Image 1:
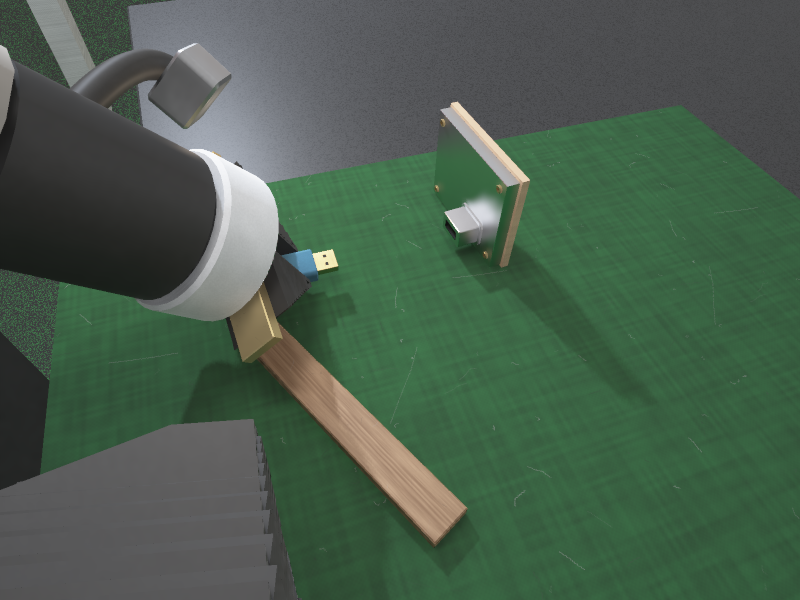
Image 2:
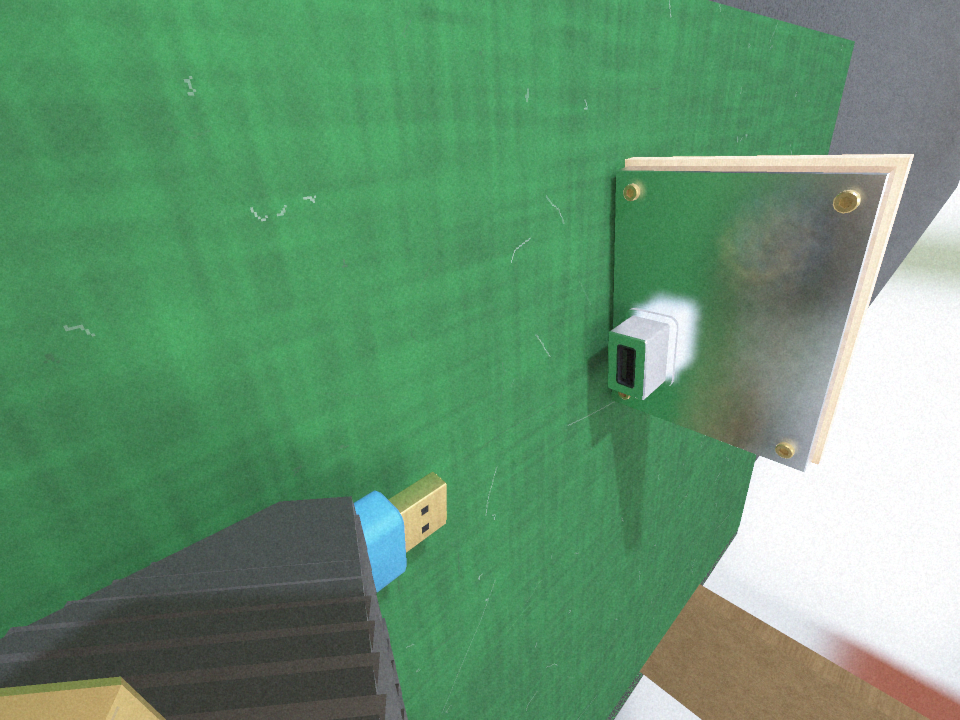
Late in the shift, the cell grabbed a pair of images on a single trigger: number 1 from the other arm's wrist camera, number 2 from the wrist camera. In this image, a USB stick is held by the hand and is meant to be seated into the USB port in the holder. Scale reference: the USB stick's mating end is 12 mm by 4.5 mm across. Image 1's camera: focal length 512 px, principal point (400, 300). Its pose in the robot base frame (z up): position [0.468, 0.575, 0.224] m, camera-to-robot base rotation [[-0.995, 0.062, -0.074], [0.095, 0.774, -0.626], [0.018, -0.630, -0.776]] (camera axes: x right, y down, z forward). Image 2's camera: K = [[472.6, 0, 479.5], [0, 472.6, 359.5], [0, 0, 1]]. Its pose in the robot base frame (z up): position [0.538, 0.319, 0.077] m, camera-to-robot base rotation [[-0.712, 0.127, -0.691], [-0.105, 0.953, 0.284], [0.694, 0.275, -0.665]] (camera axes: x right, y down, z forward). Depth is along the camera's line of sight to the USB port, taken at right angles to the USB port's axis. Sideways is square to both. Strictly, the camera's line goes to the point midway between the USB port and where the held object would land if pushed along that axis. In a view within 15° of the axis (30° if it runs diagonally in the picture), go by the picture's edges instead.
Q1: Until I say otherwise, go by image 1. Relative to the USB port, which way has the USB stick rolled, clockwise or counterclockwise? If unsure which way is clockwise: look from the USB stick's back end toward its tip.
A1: Clockwise
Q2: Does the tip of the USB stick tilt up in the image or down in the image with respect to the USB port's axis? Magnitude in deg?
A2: 3° down
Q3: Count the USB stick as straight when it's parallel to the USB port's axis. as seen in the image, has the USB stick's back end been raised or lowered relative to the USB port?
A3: it's been raised.
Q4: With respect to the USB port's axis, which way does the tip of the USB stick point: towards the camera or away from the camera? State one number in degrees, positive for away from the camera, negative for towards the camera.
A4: -3
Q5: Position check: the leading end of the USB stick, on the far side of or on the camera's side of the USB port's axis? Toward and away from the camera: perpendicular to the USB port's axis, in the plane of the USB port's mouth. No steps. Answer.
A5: Far side
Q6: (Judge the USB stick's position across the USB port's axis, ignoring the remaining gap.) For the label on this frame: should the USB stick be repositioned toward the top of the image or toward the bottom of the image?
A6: Bottom
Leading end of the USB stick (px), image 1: (335, 259)
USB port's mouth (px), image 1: (450, 229)
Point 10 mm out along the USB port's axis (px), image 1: (435, 234)
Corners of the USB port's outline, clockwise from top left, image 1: (446, 219), (455, 233), (454, 239), (445, 226)
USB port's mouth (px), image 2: (625, 366)
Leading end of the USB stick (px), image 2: (440, 497)
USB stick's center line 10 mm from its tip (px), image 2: (400, 524)
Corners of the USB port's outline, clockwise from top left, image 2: (618, 345), (634, 350), (632, 387), (617, 381)
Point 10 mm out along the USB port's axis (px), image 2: (606, 381)
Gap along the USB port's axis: 70.5 mm
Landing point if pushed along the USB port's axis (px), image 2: (624, 357)
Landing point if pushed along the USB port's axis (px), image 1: (448, 227)
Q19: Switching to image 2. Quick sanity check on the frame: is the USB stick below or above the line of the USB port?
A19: Above
